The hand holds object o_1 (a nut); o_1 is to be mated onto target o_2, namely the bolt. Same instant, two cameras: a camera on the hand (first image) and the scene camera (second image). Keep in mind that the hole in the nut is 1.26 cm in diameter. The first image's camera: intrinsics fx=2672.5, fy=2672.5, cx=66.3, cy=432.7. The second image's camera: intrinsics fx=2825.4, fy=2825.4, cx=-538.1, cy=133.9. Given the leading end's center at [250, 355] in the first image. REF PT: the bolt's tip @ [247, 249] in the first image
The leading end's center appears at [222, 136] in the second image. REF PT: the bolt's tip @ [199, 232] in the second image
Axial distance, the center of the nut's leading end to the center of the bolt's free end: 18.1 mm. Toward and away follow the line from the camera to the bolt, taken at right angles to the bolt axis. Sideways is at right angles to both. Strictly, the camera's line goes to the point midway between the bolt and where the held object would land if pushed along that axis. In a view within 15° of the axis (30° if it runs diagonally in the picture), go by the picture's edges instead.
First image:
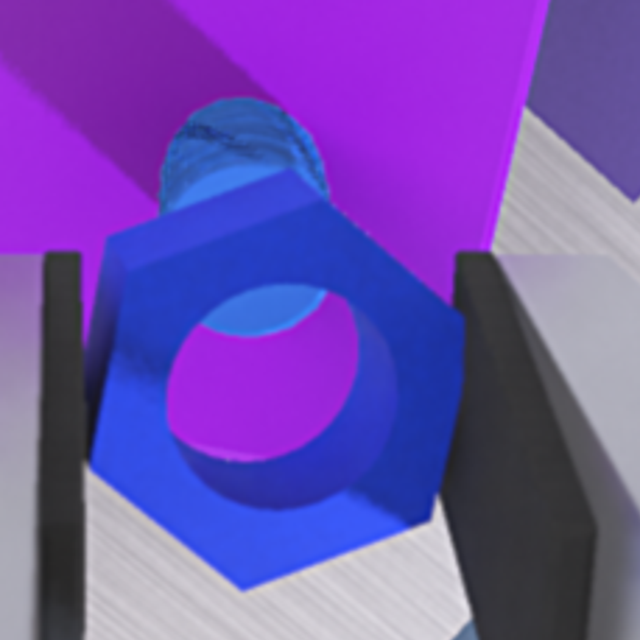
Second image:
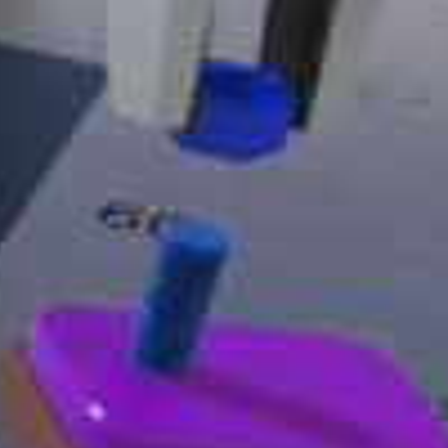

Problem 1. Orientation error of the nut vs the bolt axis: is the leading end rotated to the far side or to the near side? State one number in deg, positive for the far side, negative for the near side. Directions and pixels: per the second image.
6
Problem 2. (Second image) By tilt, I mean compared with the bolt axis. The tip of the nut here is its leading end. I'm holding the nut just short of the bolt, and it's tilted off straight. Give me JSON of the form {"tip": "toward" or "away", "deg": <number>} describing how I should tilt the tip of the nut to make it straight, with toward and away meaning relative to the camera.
{"tip": "toward", "deg": 6}
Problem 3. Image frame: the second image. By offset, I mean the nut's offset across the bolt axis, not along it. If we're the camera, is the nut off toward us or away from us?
away from us
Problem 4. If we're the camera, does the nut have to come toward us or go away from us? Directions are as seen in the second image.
toward us
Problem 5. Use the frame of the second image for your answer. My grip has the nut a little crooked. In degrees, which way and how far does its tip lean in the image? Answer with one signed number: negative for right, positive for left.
-7°
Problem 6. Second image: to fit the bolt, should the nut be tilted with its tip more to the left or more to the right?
left
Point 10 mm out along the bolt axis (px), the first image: [250, 282]
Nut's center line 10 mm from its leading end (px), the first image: [282, 398]
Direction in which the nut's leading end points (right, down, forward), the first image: [-0.11, -0.26, 0.96]
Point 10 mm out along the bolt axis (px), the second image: [215, 183]
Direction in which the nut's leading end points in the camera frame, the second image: [-0.04, 0.89, 0.45]
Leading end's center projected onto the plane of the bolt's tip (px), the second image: [192, 225]
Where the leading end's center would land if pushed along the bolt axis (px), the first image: [245, 288]
